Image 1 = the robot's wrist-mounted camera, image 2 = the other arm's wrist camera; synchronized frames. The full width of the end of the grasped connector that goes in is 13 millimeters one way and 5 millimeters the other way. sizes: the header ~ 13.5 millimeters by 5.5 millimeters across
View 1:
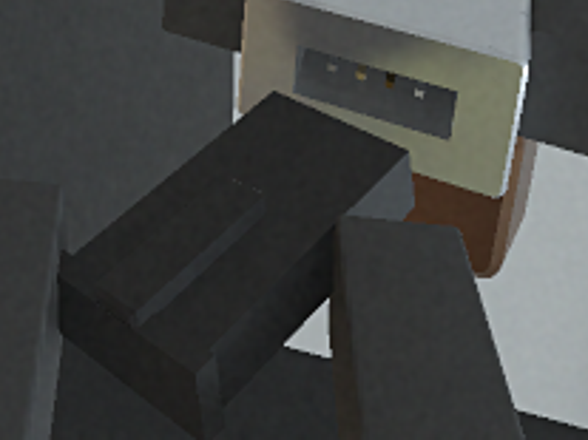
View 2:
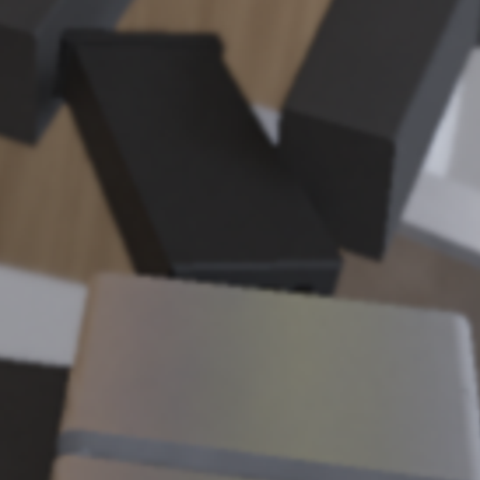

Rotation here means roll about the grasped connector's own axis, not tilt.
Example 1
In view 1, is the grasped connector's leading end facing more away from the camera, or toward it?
away

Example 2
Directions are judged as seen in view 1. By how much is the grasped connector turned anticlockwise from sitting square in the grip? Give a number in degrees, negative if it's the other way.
10

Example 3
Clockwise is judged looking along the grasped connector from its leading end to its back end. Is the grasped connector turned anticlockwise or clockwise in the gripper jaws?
clockwise
